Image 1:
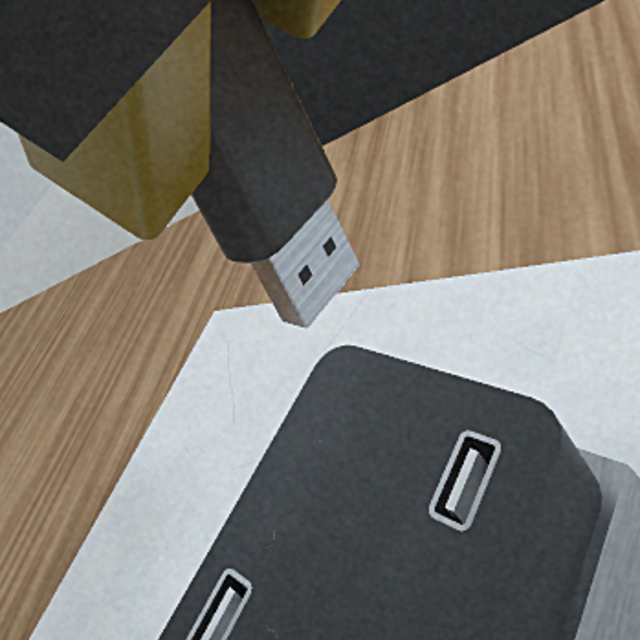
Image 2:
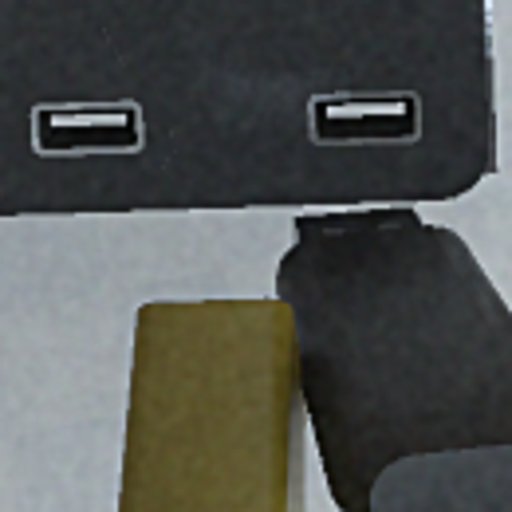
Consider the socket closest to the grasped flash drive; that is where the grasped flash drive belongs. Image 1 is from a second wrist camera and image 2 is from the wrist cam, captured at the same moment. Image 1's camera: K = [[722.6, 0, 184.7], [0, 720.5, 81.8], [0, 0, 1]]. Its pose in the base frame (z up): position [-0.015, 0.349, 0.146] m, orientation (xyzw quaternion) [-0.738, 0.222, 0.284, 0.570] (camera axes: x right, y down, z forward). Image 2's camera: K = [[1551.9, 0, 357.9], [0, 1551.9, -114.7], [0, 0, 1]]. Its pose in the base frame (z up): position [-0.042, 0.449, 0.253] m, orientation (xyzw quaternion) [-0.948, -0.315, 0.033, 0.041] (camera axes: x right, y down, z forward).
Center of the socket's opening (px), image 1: (465, 478)
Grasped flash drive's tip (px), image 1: (322, 293)
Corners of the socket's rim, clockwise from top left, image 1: (466, 435), (496, 446), (464, 526), (433, 511)
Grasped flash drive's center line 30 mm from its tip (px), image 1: (219, 93)
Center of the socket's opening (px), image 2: (365, 118)
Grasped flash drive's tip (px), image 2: (354, 232)
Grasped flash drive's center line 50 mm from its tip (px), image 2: (465, 476)
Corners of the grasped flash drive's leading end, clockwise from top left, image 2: (292, 215), (413, 204), (415, 248), (294, 260)
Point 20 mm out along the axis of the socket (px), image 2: (360, 164)
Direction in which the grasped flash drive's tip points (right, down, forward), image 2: [-0.15, -0.10, 0.98]
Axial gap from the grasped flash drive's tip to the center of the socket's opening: 43.1 mm
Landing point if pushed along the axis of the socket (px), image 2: (365, 118)
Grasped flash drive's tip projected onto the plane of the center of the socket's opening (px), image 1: (465, 478)
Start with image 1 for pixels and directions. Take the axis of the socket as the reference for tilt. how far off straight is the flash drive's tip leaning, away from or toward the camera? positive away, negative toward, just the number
-5°
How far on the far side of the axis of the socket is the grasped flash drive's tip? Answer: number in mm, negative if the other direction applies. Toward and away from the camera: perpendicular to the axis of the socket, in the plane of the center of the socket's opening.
0.0
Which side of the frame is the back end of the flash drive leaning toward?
Right
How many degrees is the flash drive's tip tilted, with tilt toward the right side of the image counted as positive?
-9°
